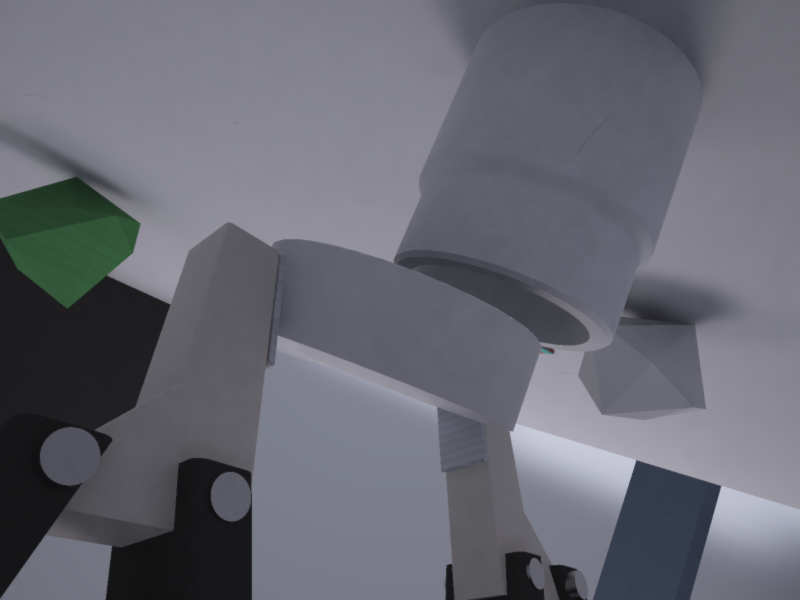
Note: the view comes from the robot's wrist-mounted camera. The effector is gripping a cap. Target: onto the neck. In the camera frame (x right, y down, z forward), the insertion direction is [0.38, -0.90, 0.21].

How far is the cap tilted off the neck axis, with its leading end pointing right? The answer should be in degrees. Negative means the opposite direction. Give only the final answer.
-1.4
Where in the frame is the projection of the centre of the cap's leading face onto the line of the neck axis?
[481, 348]
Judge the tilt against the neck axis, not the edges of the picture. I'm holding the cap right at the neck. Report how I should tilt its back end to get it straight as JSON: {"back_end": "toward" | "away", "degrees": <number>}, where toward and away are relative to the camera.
{"back_end": "toward", "degrees": 2.0}
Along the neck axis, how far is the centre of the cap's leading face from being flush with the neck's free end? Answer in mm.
8 mm
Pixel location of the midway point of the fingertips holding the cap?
[373, 332]
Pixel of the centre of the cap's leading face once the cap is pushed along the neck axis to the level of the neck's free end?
[423, 256]
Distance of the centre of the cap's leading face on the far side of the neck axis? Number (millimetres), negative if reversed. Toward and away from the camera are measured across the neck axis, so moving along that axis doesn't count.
-14
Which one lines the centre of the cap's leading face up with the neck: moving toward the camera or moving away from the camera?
Away
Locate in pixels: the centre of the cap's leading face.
[404, 300]
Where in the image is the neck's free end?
[496, 307]
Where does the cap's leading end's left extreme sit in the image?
[276, 253]
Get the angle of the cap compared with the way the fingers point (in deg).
32.3
